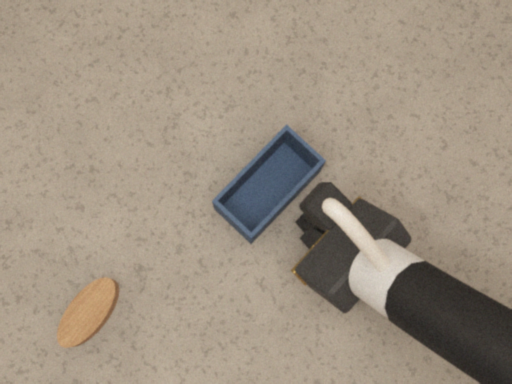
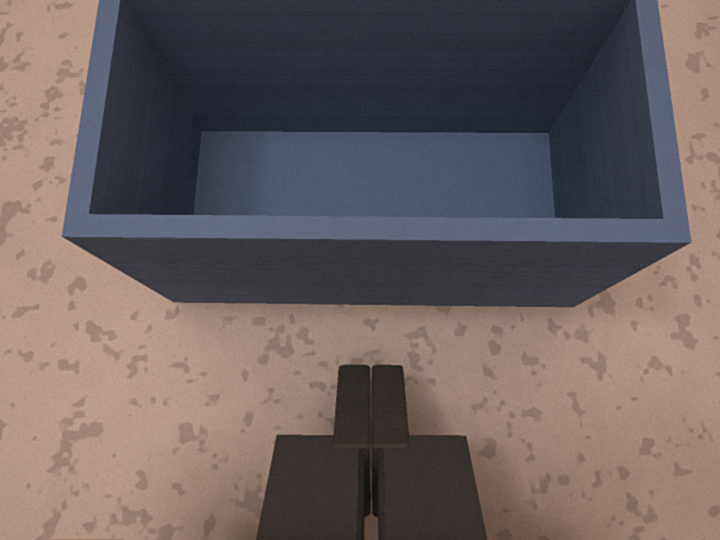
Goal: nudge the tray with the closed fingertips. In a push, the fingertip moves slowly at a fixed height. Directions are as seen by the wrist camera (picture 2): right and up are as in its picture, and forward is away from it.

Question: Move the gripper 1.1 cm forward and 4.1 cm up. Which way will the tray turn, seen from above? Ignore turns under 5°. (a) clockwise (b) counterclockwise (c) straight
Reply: c
